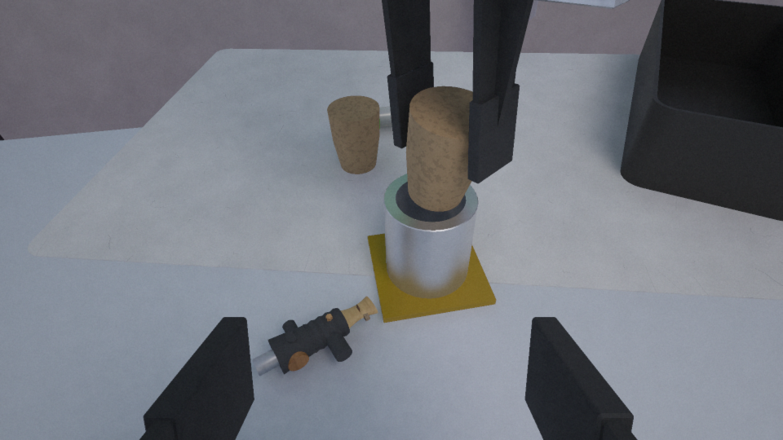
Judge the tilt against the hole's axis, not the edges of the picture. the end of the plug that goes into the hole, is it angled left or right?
left

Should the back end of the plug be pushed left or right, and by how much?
Left, 7°

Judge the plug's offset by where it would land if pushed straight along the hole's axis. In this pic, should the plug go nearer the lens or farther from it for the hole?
Nearer

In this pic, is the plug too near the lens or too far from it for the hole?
Too far

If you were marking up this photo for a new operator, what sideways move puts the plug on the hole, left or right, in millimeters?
Left, 2.1 mm

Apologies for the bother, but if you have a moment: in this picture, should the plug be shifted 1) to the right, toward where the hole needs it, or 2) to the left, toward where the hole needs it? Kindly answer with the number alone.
2

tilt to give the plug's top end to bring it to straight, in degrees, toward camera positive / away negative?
-6°
